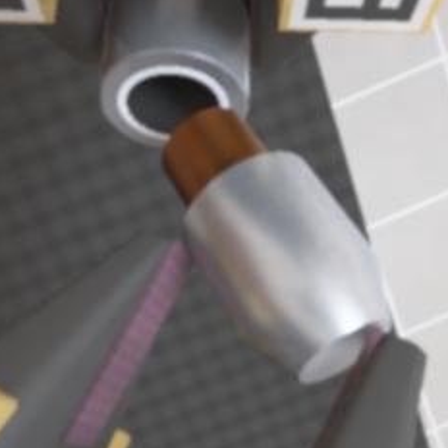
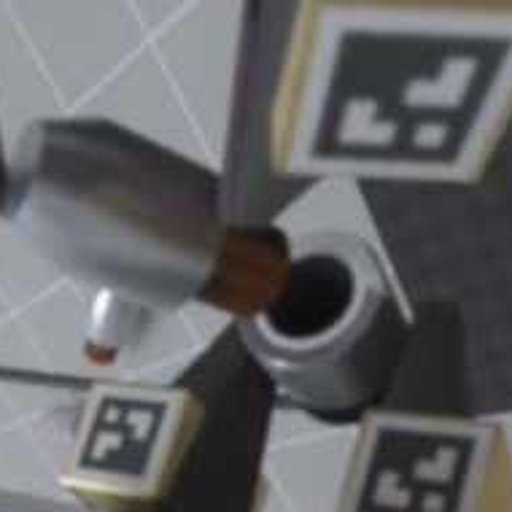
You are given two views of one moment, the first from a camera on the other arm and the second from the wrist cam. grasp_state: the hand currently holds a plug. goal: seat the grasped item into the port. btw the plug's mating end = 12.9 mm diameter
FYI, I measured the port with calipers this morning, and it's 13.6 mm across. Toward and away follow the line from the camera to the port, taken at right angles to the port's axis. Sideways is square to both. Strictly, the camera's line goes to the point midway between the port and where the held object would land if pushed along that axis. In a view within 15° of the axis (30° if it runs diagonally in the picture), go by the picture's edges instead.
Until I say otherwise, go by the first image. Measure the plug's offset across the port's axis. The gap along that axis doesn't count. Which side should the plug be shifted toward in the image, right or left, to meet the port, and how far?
Left, 4 mm
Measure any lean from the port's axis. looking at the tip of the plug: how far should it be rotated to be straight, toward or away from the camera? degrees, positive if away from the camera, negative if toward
-11°
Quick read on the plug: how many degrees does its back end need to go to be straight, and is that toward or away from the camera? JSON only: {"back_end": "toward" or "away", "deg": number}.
{"back_end": "away", "deg": 11}
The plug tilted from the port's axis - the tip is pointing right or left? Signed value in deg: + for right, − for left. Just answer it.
-28
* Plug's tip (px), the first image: (197, 137)
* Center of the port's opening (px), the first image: (173, 106)
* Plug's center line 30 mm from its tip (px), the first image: (312, 304)
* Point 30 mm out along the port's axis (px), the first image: (161, 302)
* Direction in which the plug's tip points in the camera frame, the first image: [-0.46, -0.77, 0.44]
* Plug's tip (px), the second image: (270, 278)
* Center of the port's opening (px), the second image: (308, 296)
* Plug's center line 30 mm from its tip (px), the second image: (74, 194)
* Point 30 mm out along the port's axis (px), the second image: (222, 161)
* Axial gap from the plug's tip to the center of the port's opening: 6 mm
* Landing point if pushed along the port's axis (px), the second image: (284, 298)
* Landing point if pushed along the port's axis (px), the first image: (198, 105)
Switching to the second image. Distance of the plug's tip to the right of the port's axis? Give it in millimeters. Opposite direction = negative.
-3
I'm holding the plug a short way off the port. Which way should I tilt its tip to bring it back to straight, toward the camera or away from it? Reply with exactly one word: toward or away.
away
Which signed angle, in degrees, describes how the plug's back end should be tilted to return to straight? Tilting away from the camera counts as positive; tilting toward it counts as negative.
-15°
